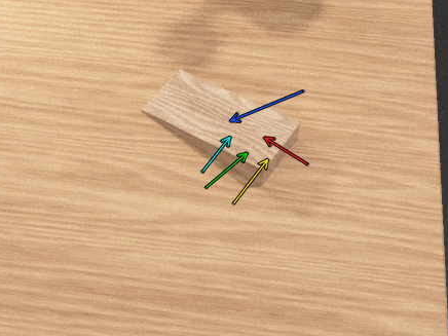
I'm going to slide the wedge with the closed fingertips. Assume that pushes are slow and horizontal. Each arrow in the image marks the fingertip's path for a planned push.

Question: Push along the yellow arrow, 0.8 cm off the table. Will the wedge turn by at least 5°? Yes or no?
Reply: Yes
